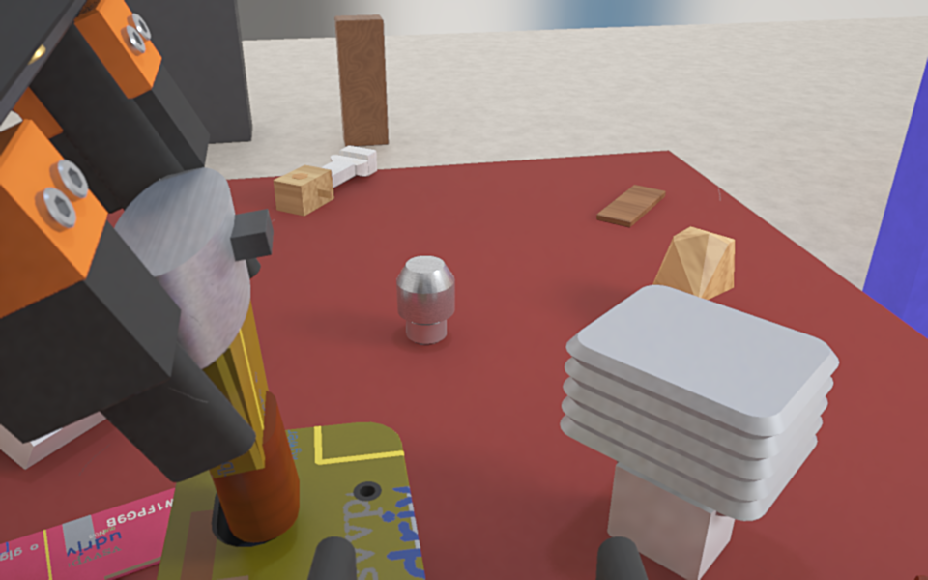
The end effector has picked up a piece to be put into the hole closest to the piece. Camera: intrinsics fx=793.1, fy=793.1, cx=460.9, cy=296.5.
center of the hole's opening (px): x=253, y=504
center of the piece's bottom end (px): x=266, y=505
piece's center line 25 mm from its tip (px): x=238, y=418
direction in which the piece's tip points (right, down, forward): [0.12, 0.87, 0.49]
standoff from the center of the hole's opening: 5 mm
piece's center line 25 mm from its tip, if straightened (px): x=253, y=416
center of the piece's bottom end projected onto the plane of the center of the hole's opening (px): x=269, y=520

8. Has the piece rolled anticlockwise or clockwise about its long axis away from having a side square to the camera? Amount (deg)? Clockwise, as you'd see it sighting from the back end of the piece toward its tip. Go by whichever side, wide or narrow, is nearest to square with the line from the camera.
clockwise, 14°

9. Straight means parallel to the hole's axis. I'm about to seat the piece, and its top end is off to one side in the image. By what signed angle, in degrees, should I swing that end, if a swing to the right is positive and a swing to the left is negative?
7°

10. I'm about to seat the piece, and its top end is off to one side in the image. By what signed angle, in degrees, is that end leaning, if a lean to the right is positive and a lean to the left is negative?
-7°

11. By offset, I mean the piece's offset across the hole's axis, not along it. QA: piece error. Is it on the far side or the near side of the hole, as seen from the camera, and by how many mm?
Near side, 6 mm
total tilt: 7°
